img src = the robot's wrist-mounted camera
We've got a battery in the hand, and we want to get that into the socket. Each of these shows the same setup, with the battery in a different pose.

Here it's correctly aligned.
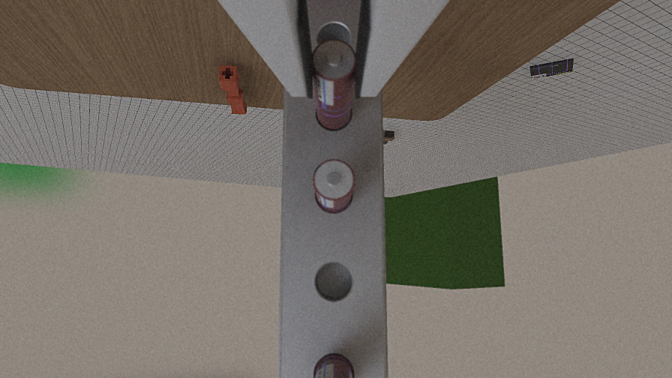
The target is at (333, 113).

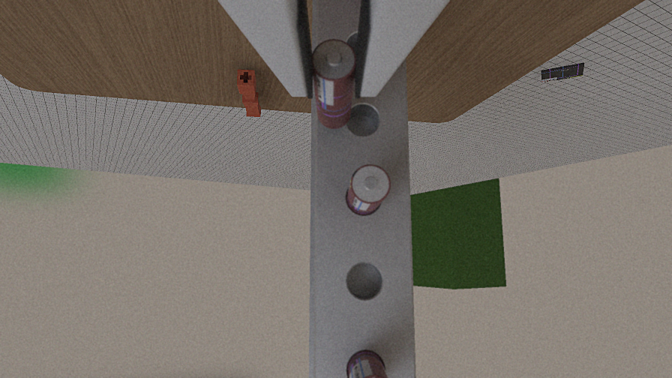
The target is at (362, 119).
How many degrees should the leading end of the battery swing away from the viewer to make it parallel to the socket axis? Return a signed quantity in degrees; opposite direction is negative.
0
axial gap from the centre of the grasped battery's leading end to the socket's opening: 7.4 mm

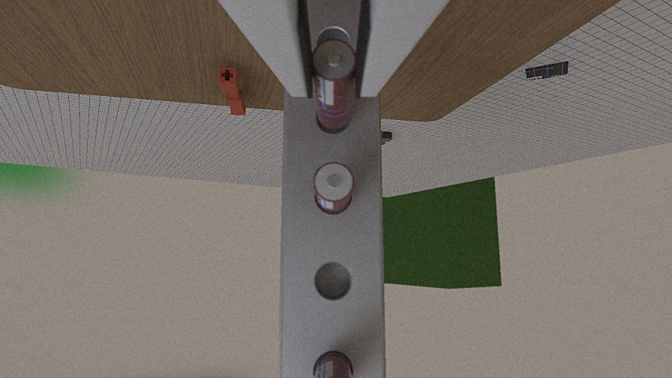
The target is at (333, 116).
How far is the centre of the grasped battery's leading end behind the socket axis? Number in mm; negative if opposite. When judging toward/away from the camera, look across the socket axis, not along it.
0.0
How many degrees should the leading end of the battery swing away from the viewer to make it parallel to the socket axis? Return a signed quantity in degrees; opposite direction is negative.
0
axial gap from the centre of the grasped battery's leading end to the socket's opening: 4.3 mm

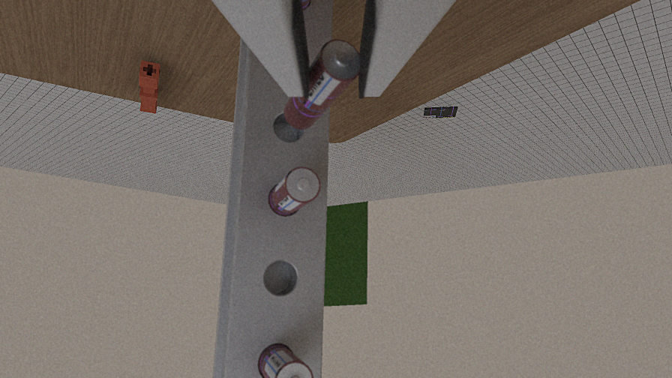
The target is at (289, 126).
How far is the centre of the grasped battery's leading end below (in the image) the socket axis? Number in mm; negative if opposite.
2.3
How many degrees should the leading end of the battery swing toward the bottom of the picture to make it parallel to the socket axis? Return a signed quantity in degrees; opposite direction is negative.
1
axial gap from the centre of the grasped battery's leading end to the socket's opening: 23.8 mm

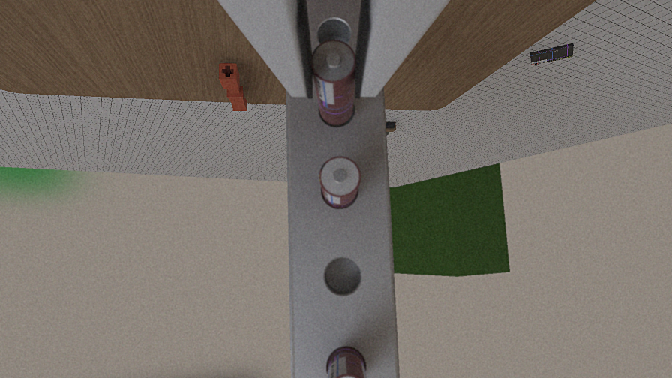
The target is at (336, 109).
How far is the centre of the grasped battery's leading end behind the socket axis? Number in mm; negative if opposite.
-0.1
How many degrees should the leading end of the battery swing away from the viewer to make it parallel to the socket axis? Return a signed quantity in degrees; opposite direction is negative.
-2
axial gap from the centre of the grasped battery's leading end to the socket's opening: 1.3 mm
